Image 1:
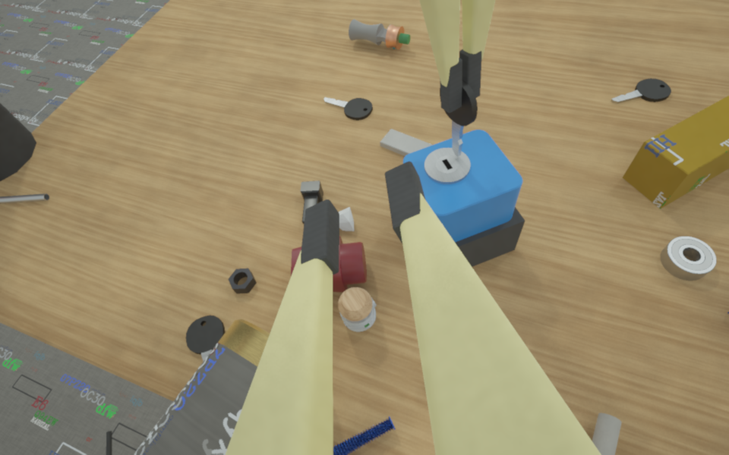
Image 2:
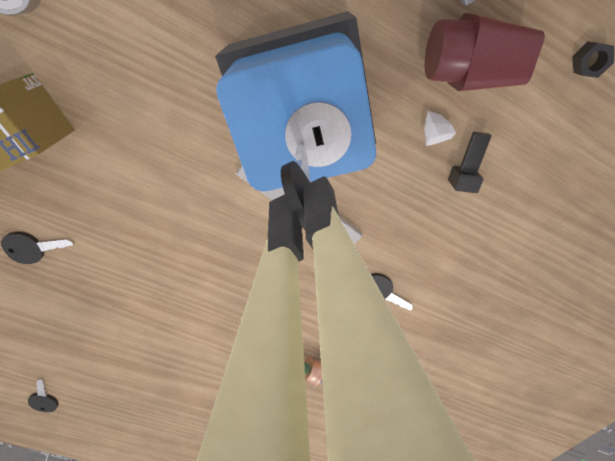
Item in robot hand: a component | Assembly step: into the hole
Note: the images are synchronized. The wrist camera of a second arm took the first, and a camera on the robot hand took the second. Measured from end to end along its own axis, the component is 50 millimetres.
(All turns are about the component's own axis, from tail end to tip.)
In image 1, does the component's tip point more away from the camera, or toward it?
Away

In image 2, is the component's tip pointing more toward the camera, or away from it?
Away
